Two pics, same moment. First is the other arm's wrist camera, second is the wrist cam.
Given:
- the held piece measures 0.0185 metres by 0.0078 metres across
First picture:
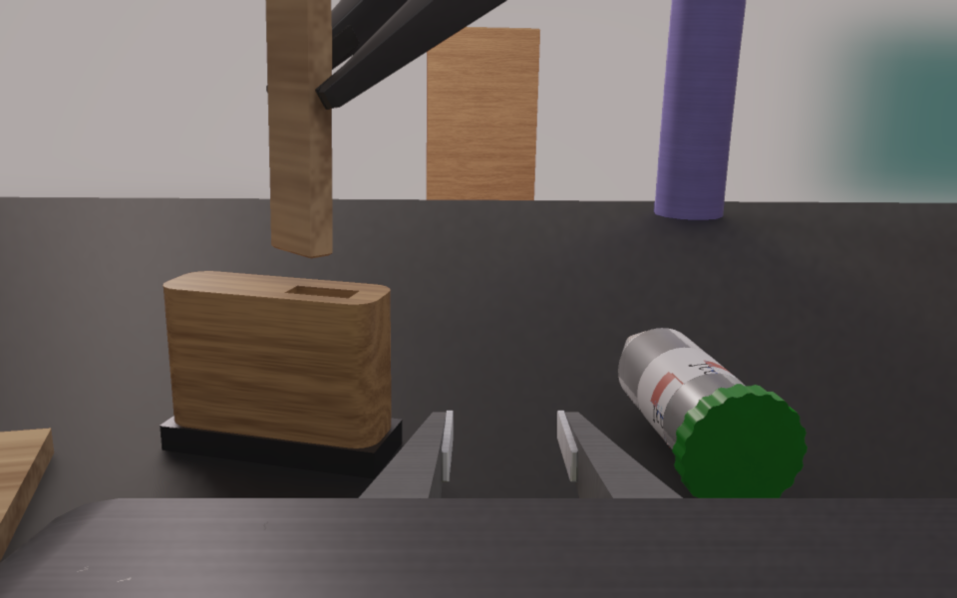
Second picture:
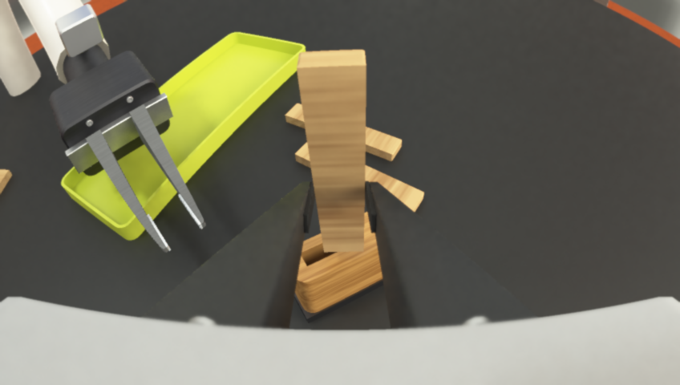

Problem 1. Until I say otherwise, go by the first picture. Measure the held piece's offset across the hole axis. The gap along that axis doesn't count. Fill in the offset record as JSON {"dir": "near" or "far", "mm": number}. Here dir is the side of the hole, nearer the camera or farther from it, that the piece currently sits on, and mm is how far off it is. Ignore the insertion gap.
{"dir": "far", "mm": 10.5}
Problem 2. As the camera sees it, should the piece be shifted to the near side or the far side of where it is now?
the near side
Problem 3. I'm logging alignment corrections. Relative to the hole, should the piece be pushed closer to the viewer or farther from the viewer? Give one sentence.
It should be pushed closer to the viewer.
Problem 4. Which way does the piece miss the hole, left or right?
left
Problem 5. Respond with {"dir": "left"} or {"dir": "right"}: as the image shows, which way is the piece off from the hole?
{"dir": "left"}
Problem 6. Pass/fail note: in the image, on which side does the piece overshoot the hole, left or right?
Left
